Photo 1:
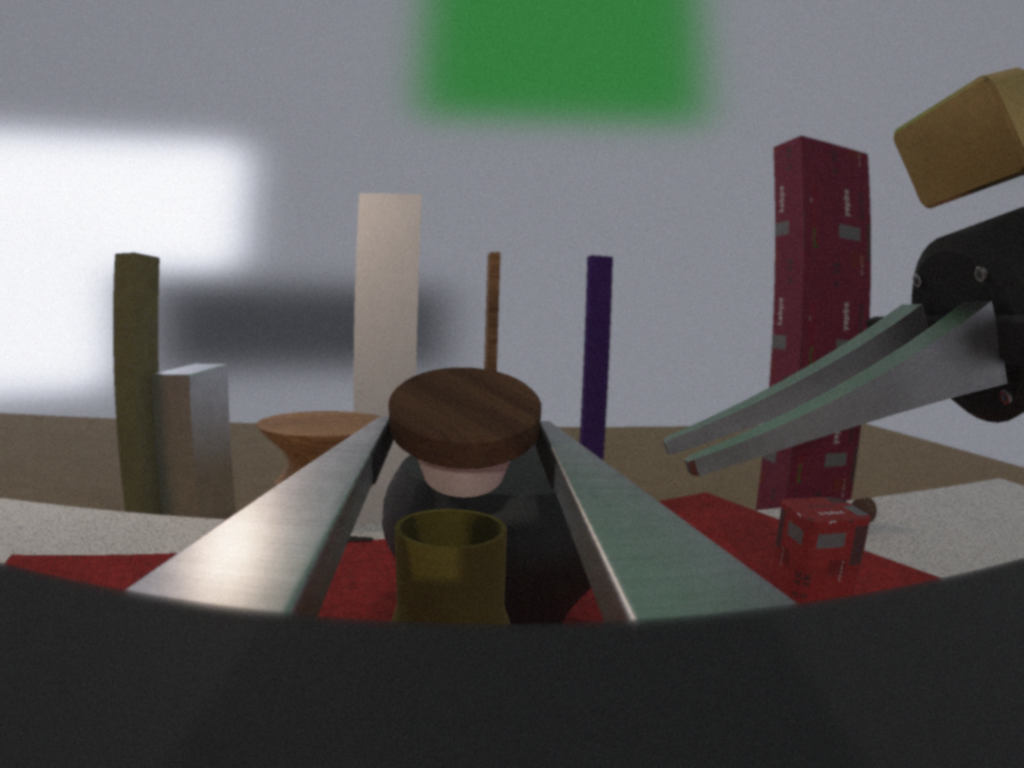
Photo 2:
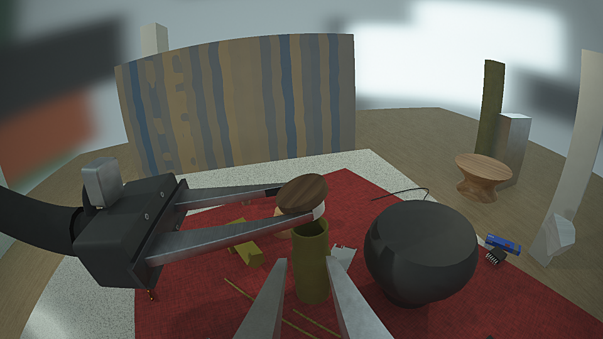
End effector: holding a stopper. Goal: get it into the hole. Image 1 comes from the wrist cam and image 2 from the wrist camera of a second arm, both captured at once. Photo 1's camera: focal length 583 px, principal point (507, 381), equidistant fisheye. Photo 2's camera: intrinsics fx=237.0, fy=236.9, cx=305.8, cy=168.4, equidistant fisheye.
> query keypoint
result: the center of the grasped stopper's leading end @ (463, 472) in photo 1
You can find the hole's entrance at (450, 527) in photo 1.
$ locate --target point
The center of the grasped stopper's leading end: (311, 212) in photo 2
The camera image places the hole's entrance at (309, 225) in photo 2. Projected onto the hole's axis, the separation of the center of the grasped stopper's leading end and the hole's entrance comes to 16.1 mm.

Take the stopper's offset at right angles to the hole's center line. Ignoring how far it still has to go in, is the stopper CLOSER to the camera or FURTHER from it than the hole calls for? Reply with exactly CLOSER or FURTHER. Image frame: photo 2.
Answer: CLOSER
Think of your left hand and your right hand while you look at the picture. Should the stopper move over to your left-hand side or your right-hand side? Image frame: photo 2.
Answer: It should move over to the left-hand side.
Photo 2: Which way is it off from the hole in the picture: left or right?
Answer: Right
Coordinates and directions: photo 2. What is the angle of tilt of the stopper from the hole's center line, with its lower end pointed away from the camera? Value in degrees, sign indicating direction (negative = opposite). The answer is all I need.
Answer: +3
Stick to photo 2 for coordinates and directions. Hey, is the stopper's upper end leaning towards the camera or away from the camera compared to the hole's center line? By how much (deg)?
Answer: 3° towards
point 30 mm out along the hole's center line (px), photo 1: (451, 426)
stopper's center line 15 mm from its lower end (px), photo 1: (464, 428)
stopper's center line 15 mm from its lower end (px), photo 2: (304, 198)
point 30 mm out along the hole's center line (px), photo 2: (307, 195)
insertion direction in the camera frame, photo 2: [0.05, 0.91, 0.42]
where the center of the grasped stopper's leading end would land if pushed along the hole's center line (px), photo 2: (312, 227)
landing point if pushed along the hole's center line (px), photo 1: (462, 525)
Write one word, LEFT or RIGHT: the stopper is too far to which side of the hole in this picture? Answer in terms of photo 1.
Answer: RIGHT
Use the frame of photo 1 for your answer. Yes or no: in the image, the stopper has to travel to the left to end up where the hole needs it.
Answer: Yes
